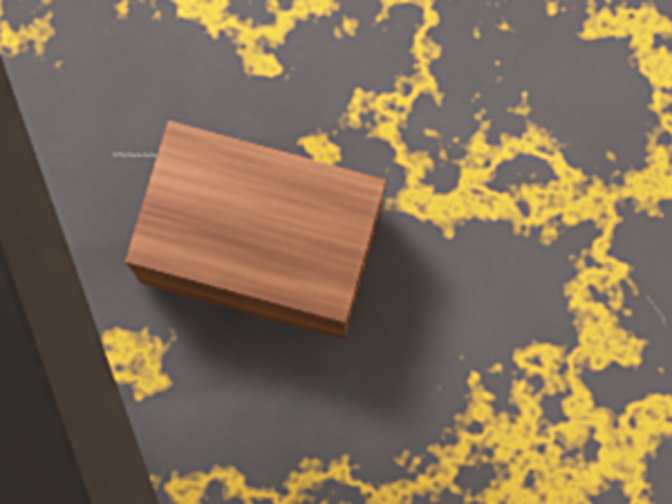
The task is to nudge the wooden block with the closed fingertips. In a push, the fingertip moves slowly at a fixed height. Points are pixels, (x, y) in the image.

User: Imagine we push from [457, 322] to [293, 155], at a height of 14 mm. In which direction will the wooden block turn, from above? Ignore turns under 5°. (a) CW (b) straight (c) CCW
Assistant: c
